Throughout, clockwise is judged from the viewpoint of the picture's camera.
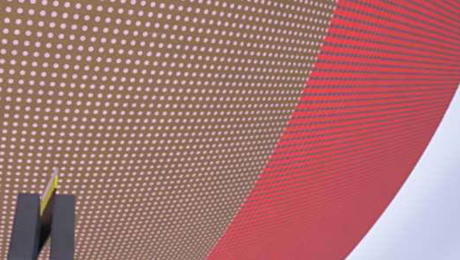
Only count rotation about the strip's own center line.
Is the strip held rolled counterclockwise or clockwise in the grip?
clockwise

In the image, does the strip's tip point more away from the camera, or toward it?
away
